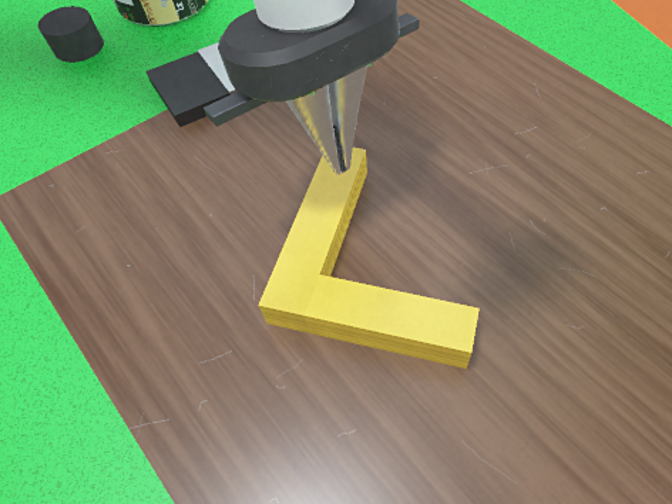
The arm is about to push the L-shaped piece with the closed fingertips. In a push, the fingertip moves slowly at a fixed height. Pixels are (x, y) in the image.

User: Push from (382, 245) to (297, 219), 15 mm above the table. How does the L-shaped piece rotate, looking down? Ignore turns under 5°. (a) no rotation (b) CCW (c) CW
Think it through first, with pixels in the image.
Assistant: In the image, it goes mostly left.
The center of mass is at (348, 266).
The push's line passes above the center of mass.
Pushing left, above the center of mass, turns it counterclockwise.
Answer: b
